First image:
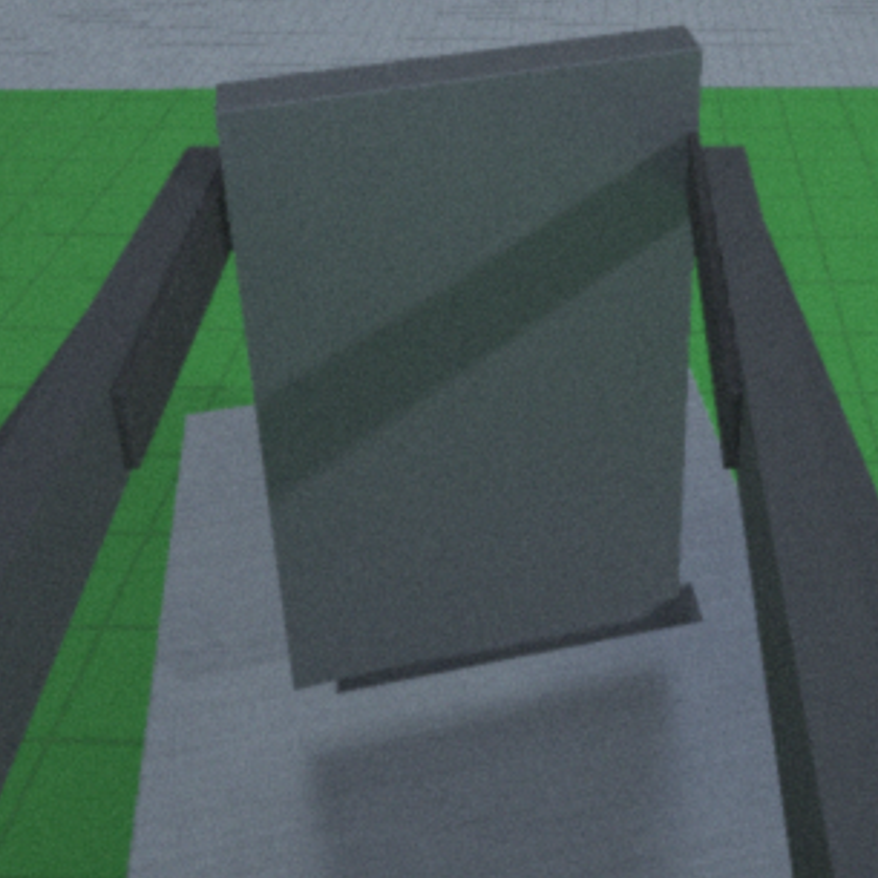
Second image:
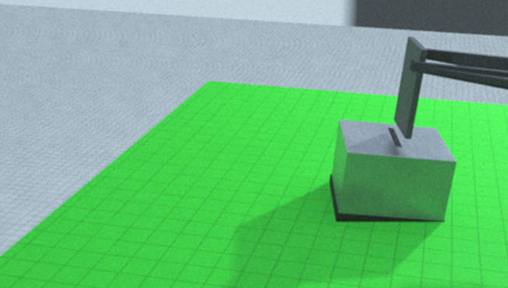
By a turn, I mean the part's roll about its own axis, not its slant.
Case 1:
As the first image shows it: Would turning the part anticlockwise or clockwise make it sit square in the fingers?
clockwise
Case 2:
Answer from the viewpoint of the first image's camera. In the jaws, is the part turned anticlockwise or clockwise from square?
anticlockwise
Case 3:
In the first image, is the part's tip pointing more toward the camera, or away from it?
away
